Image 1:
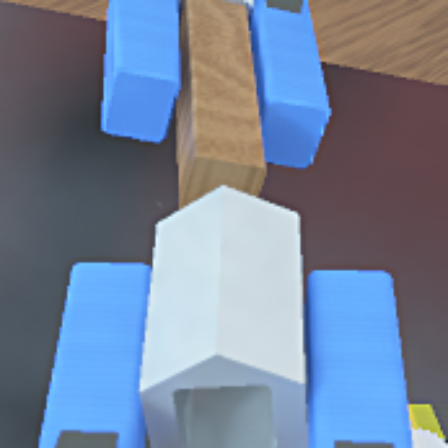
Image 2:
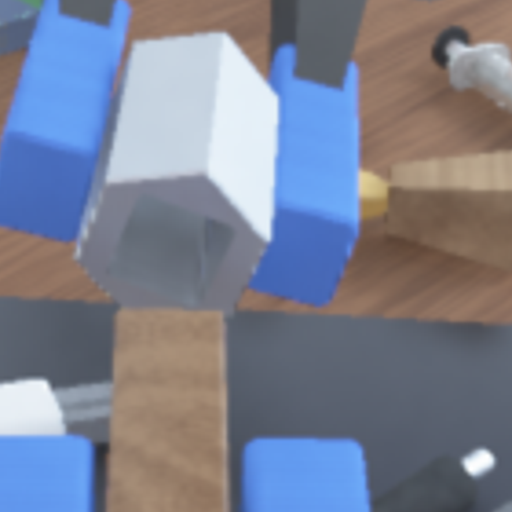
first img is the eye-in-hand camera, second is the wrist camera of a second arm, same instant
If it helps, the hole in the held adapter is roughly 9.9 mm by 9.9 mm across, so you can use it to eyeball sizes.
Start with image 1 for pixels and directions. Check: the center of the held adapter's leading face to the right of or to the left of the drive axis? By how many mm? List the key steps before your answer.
Leading end at (231, 248), drive at (222, 191)
Gap along the axis ≈ 13.7 mm
Pushed straight on, it lands at (225, 180)
Its miss has a component of 4.3 px to the right
Scale that way ≈ 7.77 px/mm
Offset = 4.3 / 7.77 = 0.6 mm
Final answer: Right, 0.6 mm

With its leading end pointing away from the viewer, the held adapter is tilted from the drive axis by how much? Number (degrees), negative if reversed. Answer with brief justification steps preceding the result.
If it were straight, the held adapter would be seen about 40° from end-on
It's seen about 39° from end-on
Its tail end leans 40 - 39 = 1° toward the viewer, so its leading end points away from the viewer
Final answer: 1

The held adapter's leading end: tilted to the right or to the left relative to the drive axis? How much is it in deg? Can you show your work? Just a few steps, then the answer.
Leading end at (231, 248)
20 mm back along its center line: (227, 365)
If it were straight, that would be at (240, 367)
The difference has a component of 12.9 px to the left
At about 9.34 px/mm, that's 12.9 / 9.34 = 1.4 mm
Its tail end leans asin(1.4 / 20) = 4° that way, so its leading end points to the right
Final answer: Right, 4°

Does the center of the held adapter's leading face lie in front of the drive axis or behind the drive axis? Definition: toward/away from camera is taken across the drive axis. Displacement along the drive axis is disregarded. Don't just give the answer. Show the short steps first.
Image 1: leading end at (231, 248), drive at (222, 191)
Image 2: leading end at (170, 251), drive at (169, 353)
Let g be the gap along the axis, d the offset away from image 1's camera, and s the offset to the right in image 1
s ≈ 0.6 mm
In image 1 it looks 6.8 mm out along the axis: 0.6 g + 0.8 d = 6.8
In image 2 it looks 9.6 mm out along the axis: 0.6 g - 0.76 d + 0.25 s = 9.6
Solving: g = 13.6 mm, d = -1.7 mm
Final answer: In front

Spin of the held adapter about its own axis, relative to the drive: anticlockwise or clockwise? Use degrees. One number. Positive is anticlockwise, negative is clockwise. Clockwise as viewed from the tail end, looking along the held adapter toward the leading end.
20

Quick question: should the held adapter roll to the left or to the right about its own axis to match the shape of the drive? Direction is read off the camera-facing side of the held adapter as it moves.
Right

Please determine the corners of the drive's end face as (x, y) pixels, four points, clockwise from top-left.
(195, 155), (267, 168), (247, 225), (178, 214)

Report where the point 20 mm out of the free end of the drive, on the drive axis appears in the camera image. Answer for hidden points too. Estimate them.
(229, 294)

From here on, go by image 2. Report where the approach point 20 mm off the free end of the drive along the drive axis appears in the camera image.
(170, 231)

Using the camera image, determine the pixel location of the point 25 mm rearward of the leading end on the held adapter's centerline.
(188, 122)

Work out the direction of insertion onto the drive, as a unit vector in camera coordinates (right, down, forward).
[-0.01, 0.69, -0.72]

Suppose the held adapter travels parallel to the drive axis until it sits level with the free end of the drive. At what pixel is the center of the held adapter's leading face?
(169, 337)

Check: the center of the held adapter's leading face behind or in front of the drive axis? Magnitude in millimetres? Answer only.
In front, 1.8 mm

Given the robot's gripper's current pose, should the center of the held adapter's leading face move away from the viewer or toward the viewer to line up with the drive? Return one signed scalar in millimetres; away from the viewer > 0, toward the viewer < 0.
1.8
